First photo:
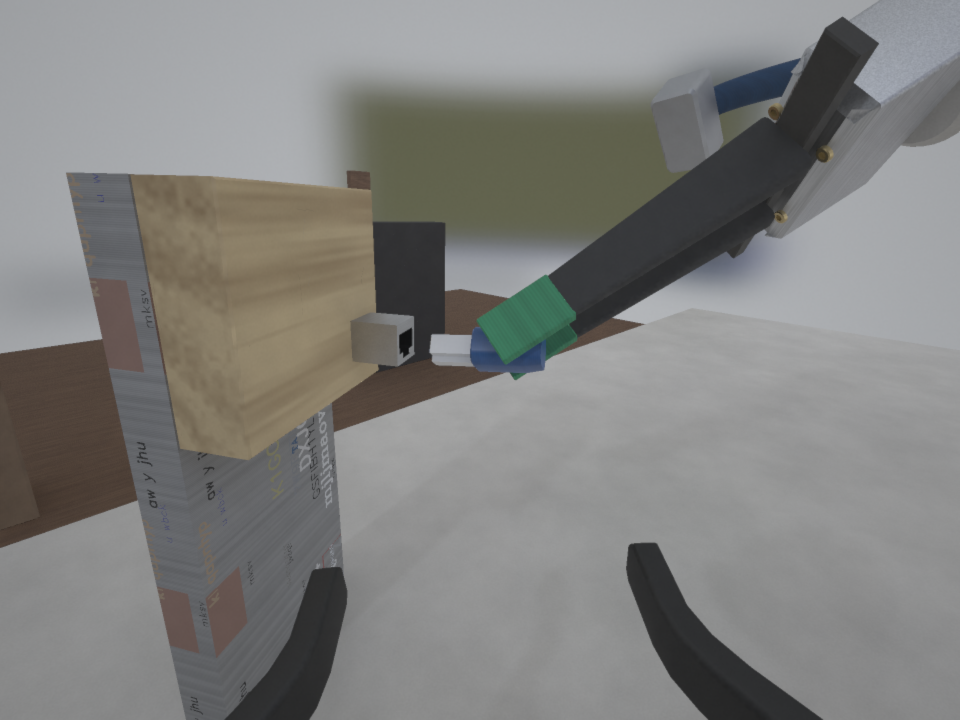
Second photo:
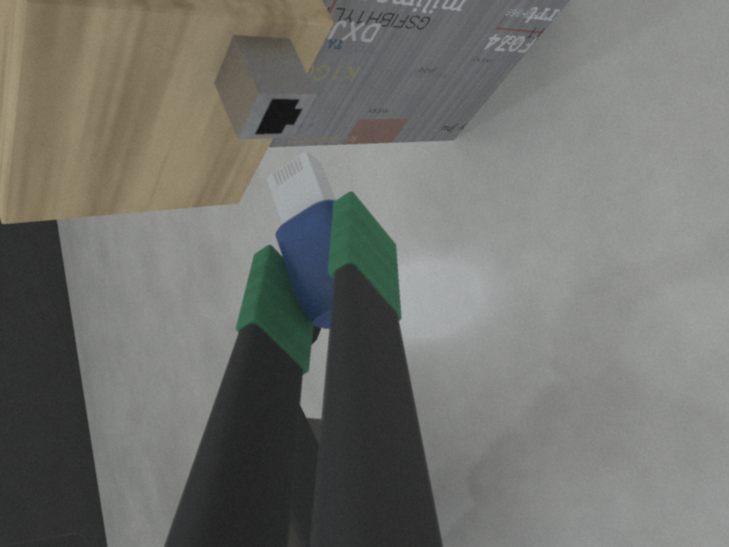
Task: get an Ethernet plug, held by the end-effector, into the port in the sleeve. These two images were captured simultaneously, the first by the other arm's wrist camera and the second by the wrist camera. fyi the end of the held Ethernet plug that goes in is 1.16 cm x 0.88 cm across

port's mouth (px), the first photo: [405, 340]
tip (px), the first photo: [435, 348]
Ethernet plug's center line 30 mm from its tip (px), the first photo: [519, 350]
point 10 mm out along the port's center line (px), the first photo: [431, 343]
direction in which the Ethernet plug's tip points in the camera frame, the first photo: [-0.97, -0.03, 0.23]
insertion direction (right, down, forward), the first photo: [-0.97, -0.10, 0.21]
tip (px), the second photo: [293, 168]
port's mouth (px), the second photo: [276, 117]
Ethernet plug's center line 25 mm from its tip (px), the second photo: [327, 259]
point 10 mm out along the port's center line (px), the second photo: [292, 150]
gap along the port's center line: 12.6 mm
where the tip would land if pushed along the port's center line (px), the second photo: [274, 126]
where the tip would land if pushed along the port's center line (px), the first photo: [402, 345]
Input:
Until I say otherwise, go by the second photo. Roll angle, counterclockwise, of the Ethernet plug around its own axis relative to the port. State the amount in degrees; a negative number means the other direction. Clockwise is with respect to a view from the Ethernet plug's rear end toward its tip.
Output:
-32
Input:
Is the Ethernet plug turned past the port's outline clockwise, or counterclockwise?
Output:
clockwise
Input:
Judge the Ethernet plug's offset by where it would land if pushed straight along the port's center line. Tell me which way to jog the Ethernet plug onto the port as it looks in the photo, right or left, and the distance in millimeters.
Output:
Right, 1.4 millimeters
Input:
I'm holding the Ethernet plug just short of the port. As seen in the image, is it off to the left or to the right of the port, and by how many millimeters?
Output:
To the left, 1.4 mm
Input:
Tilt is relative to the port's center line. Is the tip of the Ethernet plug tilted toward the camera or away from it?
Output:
away
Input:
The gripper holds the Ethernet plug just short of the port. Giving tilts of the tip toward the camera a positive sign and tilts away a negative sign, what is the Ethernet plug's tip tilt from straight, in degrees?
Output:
-3°
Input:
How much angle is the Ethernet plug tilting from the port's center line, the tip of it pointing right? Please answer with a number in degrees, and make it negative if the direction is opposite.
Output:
3
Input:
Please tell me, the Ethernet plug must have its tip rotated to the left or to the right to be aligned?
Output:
To the left.
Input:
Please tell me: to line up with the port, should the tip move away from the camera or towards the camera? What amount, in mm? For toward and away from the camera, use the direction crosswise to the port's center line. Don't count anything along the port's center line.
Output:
towards, 3.2 mm
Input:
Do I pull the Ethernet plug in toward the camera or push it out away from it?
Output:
Pull it in toward the camera, 3.2 mm.
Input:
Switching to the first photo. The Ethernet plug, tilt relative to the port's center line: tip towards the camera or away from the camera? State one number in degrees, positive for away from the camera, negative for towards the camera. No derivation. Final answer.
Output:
1
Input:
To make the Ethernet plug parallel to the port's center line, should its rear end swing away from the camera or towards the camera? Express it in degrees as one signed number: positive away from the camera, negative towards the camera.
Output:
1
